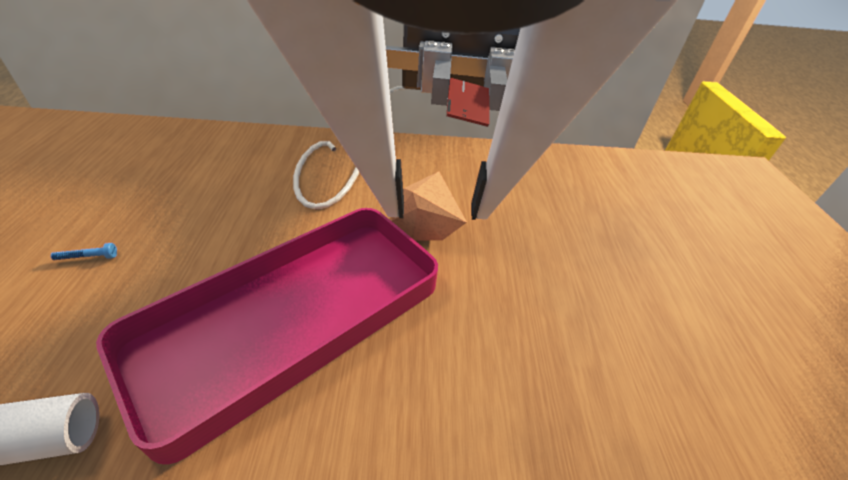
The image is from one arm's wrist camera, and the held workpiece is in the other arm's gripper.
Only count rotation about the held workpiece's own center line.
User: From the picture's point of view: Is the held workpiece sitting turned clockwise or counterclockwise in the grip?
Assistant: clockwise

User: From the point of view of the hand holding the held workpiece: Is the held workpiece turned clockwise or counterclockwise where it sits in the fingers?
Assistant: counterclockwise

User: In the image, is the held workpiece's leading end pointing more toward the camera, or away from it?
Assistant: toward

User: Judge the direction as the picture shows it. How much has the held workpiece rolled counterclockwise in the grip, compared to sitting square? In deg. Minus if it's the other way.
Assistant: -11
